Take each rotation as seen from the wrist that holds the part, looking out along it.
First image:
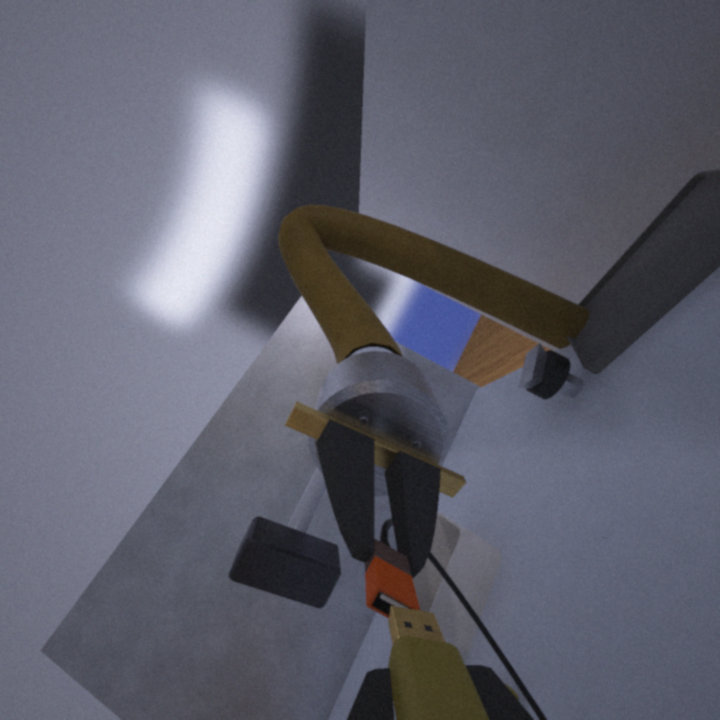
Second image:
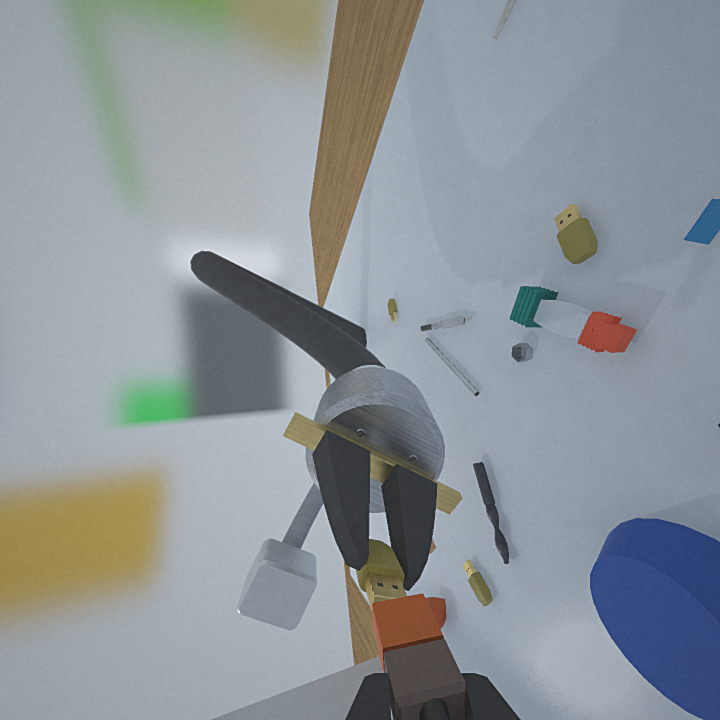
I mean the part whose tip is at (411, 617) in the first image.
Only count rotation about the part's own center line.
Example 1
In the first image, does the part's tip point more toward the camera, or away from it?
Away

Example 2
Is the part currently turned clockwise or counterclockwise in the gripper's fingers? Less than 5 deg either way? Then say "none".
Clockwise

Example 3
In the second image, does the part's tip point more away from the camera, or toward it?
Toward
